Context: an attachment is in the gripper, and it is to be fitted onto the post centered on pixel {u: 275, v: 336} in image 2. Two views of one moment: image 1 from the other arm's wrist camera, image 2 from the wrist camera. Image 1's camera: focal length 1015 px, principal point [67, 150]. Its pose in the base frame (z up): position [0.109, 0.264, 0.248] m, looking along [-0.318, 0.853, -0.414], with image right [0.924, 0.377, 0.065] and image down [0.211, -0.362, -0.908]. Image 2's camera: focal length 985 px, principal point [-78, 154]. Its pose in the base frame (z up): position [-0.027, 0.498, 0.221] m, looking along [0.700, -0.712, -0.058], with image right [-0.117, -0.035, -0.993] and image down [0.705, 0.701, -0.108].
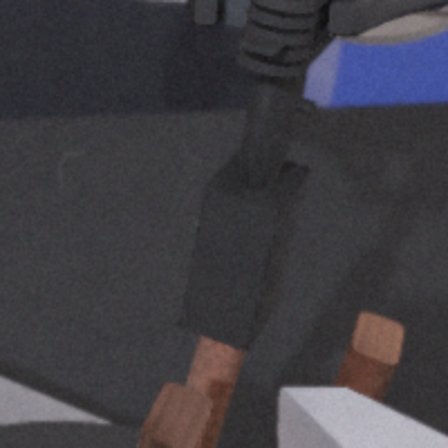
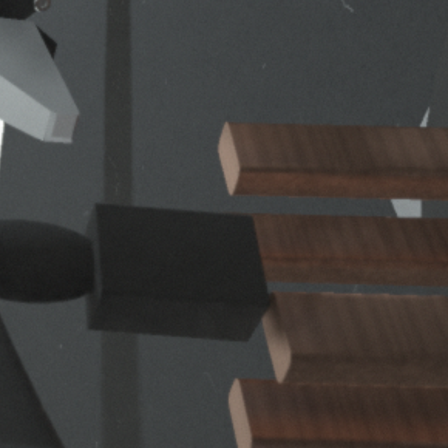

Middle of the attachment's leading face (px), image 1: [230, 314]
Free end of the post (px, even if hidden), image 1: [240, 286]
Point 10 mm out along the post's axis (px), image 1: [256, 236]
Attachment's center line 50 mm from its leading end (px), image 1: [295, 14]
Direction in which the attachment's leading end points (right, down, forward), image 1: [-0.11, 0.89, 0.44]
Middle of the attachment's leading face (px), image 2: [250, 278]
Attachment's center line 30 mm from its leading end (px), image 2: [57, 262]
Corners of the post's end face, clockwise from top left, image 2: [272, 286], [292, 359], [279, 388], [260, 316]
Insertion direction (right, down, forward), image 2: [1.00, 0.02, -0.02]
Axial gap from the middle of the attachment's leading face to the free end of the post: 1 mm
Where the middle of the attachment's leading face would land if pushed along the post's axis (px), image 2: [259, 278]
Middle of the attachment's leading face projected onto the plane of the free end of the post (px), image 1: [227, 321]

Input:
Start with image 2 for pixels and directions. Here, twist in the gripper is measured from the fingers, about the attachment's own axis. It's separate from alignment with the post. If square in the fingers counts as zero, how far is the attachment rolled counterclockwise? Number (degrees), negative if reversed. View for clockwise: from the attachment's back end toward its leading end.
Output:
-6

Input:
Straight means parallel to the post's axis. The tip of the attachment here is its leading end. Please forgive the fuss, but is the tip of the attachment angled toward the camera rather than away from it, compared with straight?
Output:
No

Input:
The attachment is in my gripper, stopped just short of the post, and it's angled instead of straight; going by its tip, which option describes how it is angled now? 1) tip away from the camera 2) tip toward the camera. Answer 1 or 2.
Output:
1

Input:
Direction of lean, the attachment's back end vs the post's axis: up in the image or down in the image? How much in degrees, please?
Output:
Up, 3°

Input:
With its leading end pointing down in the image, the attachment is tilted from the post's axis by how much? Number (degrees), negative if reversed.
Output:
3

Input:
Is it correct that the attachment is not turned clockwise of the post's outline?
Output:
No

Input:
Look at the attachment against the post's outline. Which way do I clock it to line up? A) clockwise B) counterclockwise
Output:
B

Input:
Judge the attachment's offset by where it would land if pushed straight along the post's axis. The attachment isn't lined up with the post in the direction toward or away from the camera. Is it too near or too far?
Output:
Too far

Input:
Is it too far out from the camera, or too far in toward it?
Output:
Too far out from the camera, 7 mm.

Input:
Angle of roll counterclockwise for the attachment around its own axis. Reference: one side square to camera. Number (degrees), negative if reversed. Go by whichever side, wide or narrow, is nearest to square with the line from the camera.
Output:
34

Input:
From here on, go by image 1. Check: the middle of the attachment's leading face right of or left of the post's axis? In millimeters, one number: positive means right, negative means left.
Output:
0

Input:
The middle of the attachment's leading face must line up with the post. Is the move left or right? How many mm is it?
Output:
0 mm
